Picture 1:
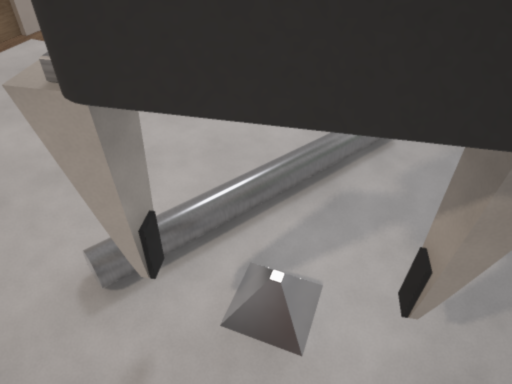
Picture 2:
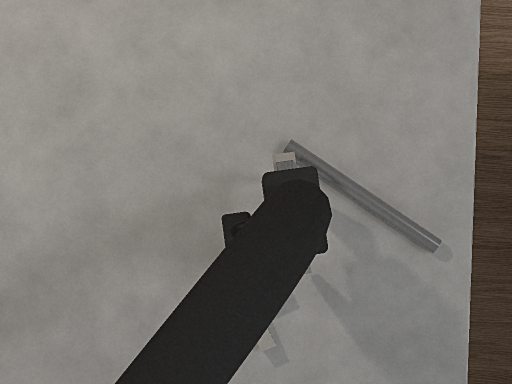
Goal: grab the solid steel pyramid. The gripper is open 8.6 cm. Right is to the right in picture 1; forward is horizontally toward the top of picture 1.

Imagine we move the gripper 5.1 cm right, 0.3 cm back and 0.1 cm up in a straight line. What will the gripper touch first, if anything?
Nothing
